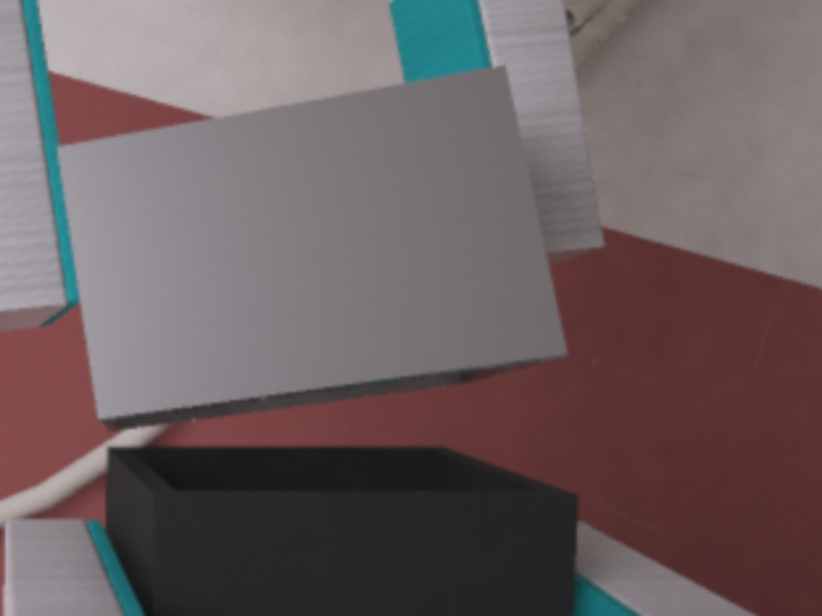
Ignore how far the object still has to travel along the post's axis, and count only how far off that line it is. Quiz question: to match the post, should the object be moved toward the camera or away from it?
Toward it
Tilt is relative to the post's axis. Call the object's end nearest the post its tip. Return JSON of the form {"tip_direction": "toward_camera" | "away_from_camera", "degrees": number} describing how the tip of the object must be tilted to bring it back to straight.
{"tip_direction": "away_from_camera", "degrees": 9.3}
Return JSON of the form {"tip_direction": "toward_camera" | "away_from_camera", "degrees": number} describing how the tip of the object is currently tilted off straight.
{"tip_direction": "toward_camera", "degrees": 9.3}
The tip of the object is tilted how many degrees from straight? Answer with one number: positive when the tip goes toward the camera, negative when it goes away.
+9.3°
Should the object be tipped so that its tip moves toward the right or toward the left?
Its tip should move toward the left.
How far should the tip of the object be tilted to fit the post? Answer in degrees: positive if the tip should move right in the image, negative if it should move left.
-11.1°
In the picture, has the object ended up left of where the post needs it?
Yes
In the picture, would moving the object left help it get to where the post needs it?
No
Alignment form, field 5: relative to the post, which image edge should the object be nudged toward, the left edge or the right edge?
Right edge
